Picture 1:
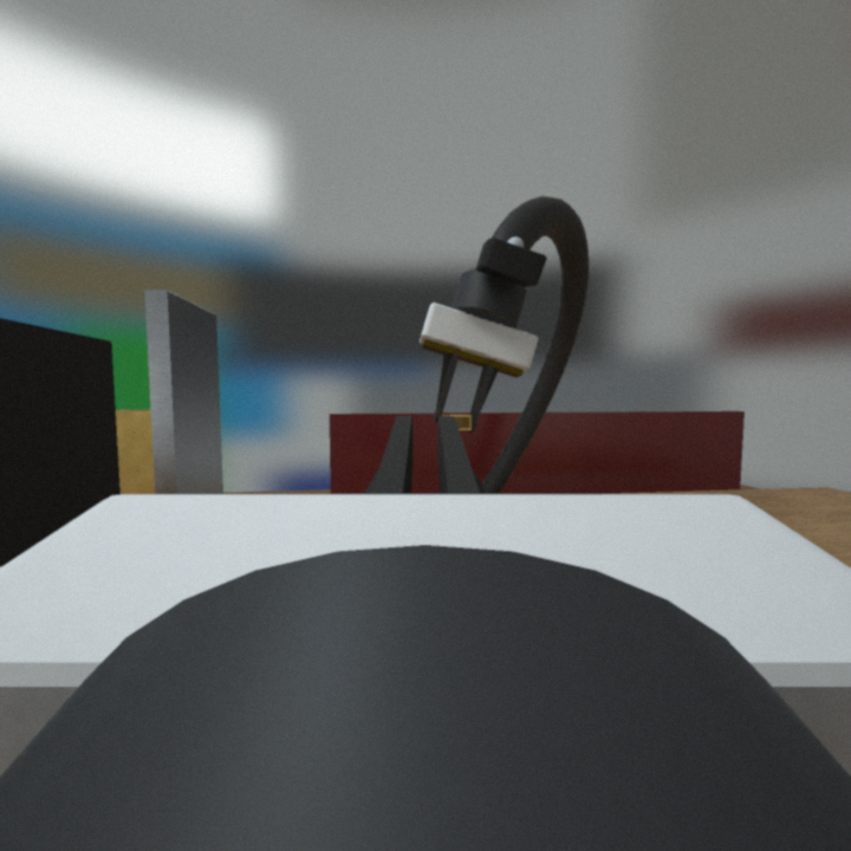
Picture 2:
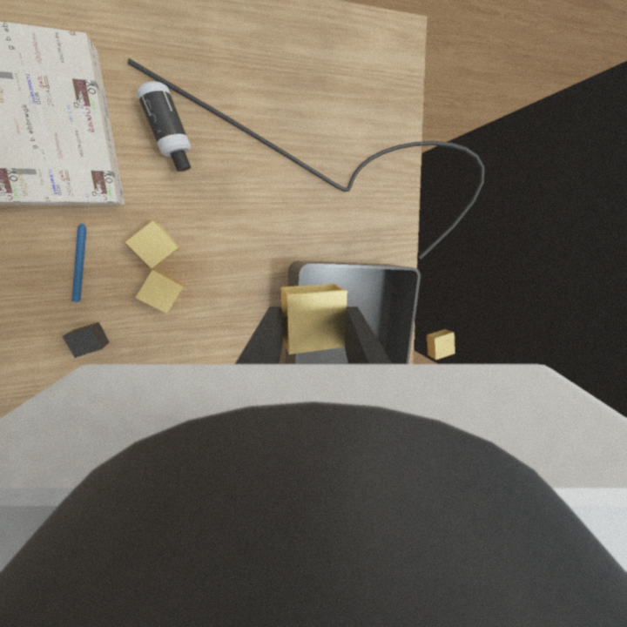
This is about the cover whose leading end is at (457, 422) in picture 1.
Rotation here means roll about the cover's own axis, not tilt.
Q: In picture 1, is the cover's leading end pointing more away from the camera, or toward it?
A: toward

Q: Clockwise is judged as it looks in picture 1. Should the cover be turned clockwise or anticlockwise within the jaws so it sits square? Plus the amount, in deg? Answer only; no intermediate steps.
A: 16.7 deg clockwise

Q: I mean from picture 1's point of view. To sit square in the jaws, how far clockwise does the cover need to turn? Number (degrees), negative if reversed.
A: 16.7

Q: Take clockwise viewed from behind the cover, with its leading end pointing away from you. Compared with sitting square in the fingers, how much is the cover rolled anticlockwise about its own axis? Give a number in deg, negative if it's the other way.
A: -16.7
